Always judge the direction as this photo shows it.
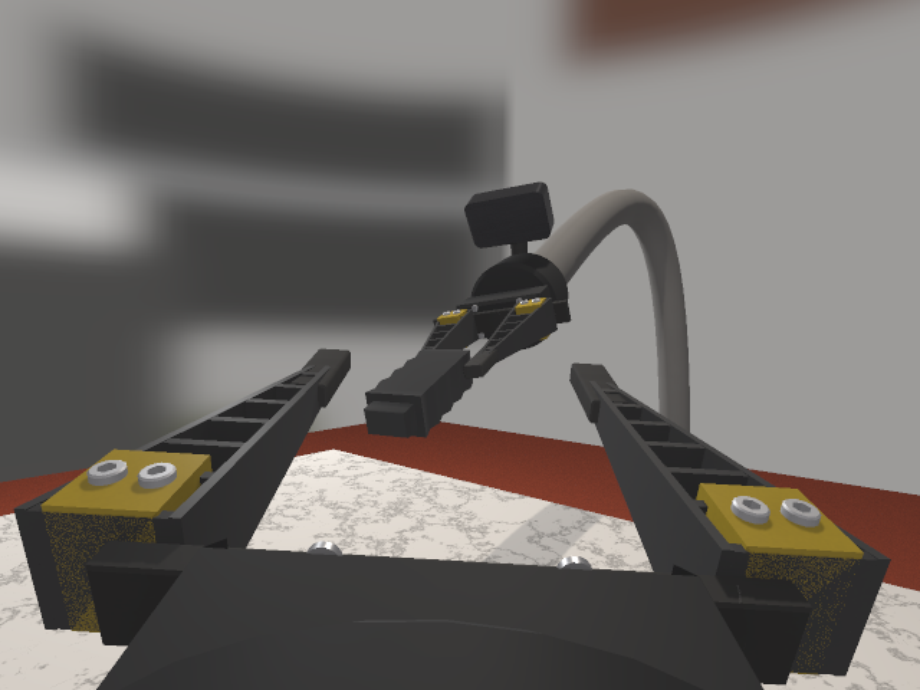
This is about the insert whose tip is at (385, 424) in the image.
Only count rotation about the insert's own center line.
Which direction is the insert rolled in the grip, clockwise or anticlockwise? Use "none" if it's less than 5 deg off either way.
Clockwise
